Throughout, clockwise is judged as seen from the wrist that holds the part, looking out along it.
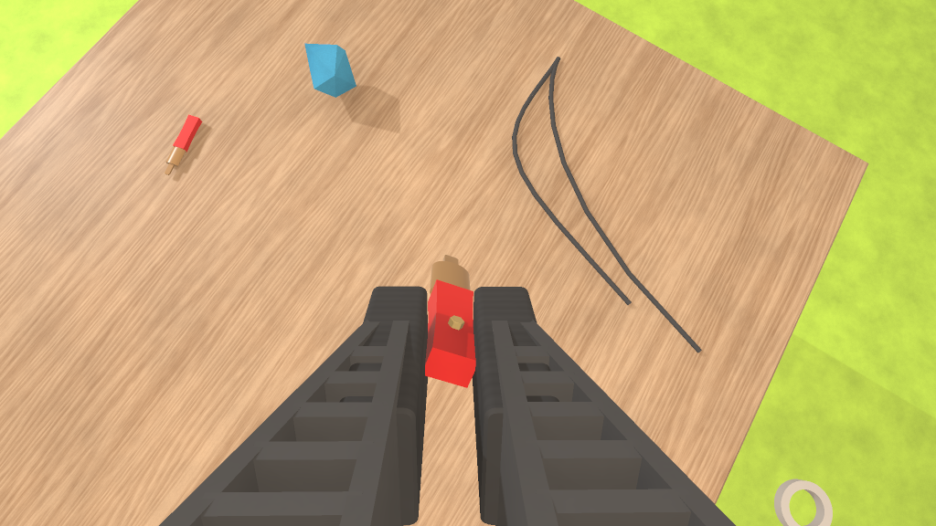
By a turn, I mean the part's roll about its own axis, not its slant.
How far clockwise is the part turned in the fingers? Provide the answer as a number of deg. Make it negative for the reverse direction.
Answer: +19.6

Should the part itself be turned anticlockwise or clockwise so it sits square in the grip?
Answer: Anticlockwise
